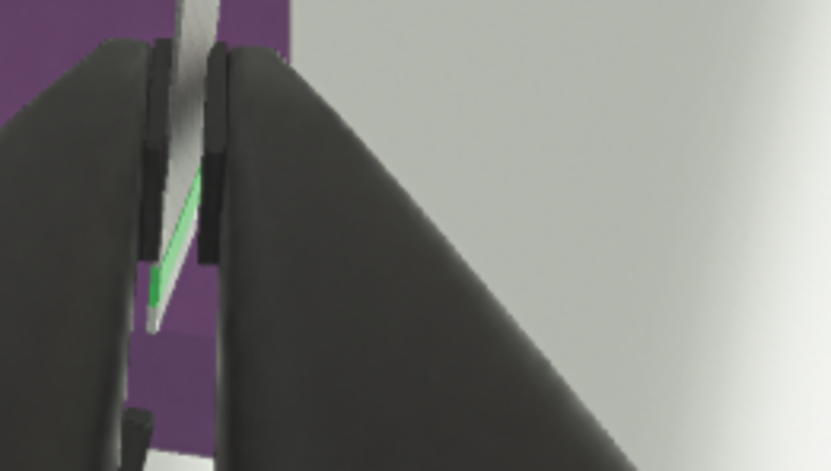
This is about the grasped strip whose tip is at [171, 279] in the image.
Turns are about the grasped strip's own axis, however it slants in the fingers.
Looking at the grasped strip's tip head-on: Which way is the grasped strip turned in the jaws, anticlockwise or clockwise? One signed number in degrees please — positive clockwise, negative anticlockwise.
-15

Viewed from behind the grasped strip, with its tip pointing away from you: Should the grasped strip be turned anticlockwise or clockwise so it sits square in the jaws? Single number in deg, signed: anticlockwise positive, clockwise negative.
+15

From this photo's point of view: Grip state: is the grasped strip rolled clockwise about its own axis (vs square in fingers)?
Yes
